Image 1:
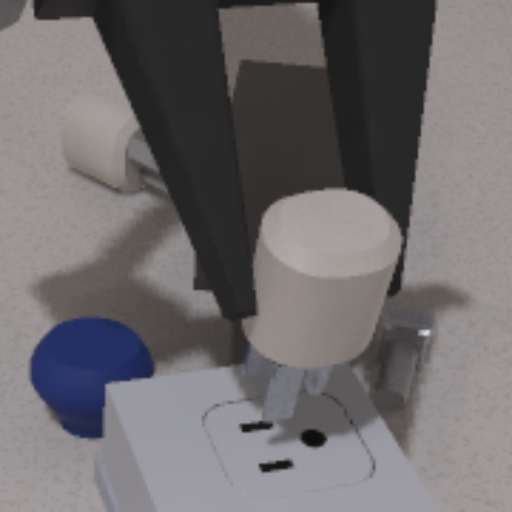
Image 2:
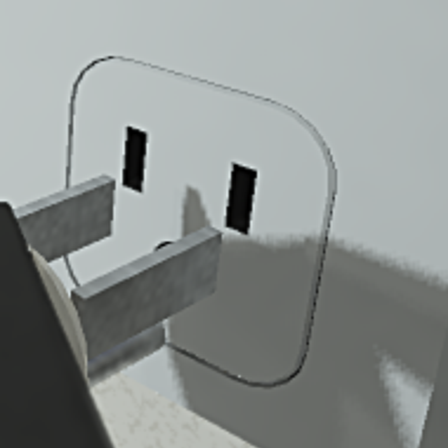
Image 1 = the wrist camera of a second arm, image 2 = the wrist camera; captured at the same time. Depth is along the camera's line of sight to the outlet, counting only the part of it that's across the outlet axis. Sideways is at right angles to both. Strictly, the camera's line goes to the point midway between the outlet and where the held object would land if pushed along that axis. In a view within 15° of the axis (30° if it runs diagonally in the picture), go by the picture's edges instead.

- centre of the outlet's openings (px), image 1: (288, 442)
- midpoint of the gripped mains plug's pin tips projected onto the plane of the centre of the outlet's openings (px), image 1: (281, 430)
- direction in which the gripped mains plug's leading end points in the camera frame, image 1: [-0.12, 0.57, 0.81]
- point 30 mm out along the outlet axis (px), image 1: (309, 333)
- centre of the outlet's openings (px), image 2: (180, 220)
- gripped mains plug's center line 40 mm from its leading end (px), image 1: (326, 253)
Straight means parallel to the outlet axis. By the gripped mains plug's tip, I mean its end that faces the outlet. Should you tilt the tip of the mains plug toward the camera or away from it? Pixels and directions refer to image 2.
away
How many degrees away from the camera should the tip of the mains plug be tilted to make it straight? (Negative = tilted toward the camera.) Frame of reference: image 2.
4.6°
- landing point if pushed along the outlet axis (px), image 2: (213, 232)
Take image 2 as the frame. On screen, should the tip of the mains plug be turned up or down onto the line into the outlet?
up
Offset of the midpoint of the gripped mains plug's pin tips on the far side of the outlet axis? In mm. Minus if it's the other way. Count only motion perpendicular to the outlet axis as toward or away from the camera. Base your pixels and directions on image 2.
-2.5
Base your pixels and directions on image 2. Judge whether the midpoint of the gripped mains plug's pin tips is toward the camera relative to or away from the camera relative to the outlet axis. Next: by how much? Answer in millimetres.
toward, 2.5 mm
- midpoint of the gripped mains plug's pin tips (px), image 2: (155, 275)
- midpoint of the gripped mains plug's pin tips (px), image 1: (288, 392)
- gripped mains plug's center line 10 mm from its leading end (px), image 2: (82, 311)
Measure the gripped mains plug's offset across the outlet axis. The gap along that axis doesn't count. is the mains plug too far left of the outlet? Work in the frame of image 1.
yes
